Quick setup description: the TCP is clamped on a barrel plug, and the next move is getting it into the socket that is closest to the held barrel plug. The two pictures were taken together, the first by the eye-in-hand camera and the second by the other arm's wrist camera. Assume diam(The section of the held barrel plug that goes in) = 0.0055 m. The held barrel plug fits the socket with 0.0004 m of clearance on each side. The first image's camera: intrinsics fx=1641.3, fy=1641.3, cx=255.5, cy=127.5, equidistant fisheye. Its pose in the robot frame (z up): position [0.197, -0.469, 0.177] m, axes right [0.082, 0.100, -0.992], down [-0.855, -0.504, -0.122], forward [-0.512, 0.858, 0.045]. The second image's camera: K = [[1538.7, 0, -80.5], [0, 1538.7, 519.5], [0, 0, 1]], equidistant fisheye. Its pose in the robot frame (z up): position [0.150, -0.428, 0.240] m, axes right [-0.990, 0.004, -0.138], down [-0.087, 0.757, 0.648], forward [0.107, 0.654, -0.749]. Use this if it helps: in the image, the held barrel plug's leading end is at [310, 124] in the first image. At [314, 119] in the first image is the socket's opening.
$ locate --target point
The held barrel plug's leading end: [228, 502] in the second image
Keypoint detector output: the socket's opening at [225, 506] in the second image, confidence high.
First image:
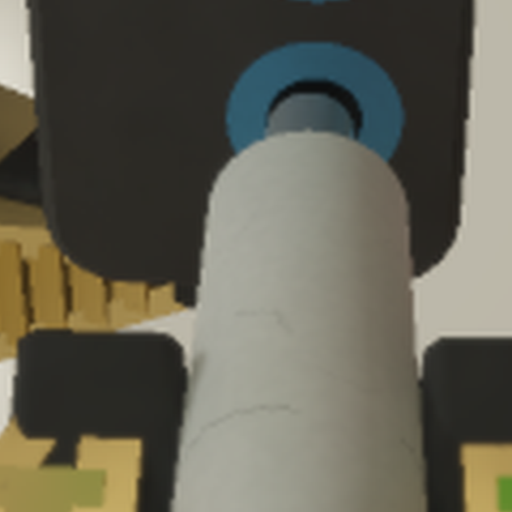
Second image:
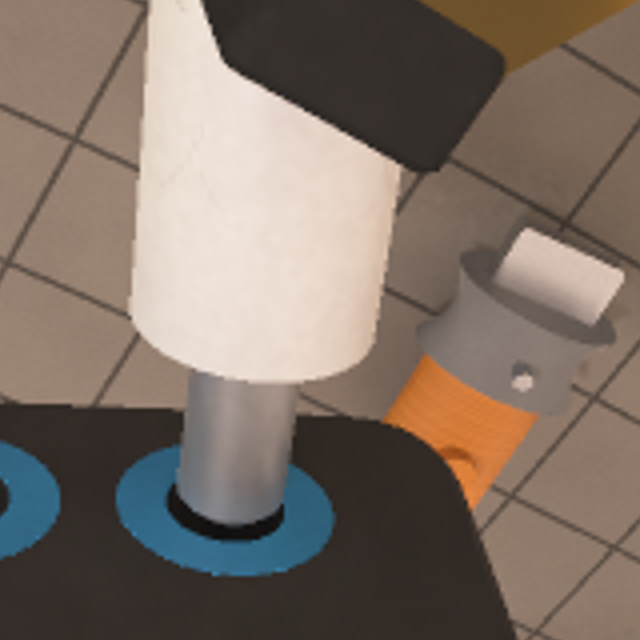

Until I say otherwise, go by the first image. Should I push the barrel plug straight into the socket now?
Yes. It's lined up and straight, so guide it straight in.
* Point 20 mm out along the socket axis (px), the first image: [313, 305]
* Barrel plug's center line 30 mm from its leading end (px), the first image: [302, 427]
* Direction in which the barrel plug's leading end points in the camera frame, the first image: [0.04, -0.50, 0.87]
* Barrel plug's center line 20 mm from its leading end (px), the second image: [272, 142]
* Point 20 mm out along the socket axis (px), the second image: [274, 147]
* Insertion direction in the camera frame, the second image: [0.00, 0.80, 0.60]
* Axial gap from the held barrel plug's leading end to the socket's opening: 0.4 mm
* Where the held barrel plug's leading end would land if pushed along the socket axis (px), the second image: [227, 509]
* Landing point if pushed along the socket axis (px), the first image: [310, 121]
